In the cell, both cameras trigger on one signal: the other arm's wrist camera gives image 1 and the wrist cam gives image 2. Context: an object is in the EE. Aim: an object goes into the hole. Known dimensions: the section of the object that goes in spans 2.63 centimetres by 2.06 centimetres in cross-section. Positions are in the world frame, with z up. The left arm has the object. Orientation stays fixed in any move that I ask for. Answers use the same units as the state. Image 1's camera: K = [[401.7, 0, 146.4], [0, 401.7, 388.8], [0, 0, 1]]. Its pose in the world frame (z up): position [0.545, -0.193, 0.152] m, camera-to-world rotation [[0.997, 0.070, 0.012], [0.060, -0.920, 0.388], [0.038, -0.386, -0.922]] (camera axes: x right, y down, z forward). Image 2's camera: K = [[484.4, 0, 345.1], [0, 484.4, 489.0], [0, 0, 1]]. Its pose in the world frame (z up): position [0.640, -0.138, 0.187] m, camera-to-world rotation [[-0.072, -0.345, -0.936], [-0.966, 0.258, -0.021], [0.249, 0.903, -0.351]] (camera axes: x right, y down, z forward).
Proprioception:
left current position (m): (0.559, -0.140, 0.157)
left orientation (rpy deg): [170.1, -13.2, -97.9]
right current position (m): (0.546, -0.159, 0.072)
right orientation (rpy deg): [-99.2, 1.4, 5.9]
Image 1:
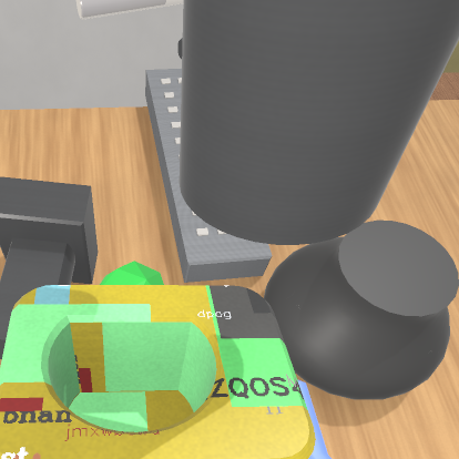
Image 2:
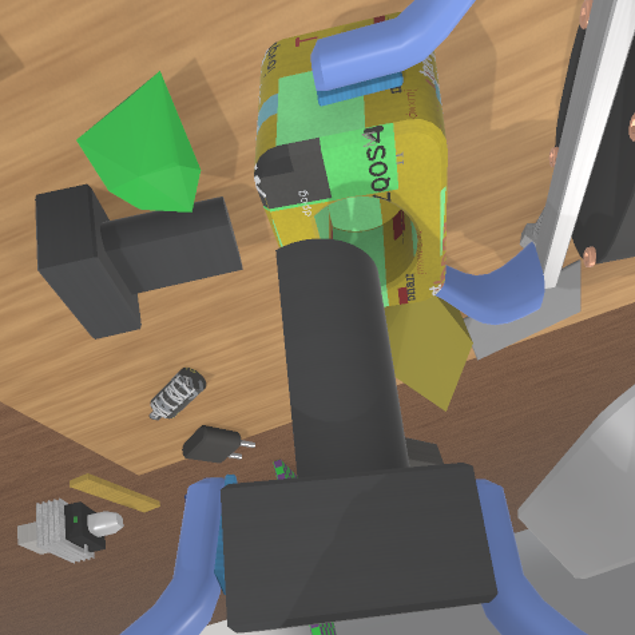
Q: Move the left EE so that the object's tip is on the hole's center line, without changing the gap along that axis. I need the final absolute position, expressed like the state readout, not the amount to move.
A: (0.541, -0.149, 0.159)
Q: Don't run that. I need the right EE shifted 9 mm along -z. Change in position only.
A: (0.000, 0.000, -0.009)
